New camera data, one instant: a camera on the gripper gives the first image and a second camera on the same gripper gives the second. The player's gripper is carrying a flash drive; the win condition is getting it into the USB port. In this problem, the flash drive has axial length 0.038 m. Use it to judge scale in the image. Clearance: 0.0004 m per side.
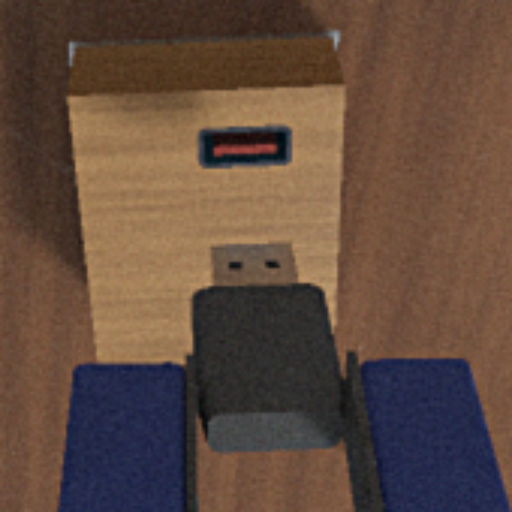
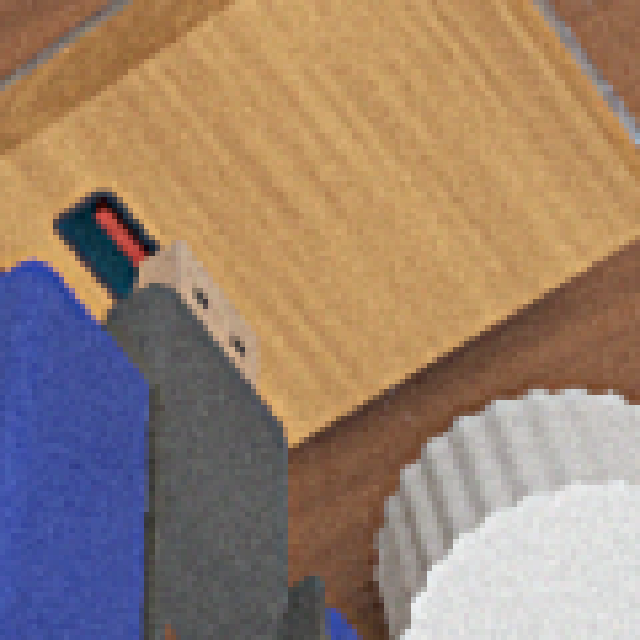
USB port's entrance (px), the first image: (245, 147)
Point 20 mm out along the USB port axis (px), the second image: (115, 375)
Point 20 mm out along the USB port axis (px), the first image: (252, 218)
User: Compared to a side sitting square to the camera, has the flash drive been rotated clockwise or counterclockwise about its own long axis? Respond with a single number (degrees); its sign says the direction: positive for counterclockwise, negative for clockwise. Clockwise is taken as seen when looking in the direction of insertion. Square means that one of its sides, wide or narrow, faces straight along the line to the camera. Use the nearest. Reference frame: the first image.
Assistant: -8
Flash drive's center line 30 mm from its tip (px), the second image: (188, 509)
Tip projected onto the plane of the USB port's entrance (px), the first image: (245, 196)
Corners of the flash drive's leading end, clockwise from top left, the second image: (137, 262), (181, 236), (260, 339), (217, 364)
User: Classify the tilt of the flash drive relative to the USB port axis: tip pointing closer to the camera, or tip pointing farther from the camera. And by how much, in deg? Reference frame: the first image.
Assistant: 0°
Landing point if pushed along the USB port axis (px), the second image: (200, 210)
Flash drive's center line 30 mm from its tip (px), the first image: (269, 388)
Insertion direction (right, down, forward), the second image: [0.02, -0.39, 0.92]
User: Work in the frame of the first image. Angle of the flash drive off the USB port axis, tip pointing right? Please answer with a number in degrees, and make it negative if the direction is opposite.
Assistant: -2
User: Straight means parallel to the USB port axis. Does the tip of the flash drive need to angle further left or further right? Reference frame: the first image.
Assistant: Further right
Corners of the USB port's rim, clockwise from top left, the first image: (202, 133), (287, 130), (286, 160), (203, 163)
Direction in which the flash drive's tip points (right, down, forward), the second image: [0.04, -0.37, 0.93]
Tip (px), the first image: (250, 255)
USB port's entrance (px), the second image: (123, 258)
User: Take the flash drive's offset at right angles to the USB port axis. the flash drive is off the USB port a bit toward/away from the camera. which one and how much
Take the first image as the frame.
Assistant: away, 9 mm
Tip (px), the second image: (199, 301)
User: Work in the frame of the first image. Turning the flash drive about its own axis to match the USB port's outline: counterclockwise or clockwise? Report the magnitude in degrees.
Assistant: Counterclockwise, 2°
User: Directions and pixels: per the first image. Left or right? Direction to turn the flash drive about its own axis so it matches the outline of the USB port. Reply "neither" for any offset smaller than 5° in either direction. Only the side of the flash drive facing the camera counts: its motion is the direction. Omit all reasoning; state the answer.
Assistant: neither
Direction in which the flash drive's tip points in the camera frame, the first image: [-0.05, -0.61, 0.79]
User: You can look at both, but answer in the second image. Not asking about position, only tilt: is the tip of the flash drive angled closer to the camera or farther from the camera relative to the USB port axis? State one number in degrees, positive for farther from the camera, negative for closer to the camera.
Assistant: 1
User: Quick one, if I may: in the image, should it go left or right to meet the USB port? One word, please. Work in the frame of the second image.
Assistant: left
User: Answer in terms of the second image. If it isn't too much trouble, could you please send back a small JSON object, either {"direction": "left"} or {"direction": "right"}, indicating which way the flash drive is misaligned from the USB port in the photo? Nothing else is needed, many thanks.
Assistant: {"direction": "right"}
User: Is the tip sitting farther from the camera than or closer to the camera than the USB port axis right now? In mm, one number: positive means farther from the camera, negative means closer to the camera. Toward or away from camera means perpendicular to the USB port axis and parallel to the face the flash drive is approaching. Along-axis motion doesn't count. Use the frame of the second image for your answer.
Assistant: -5
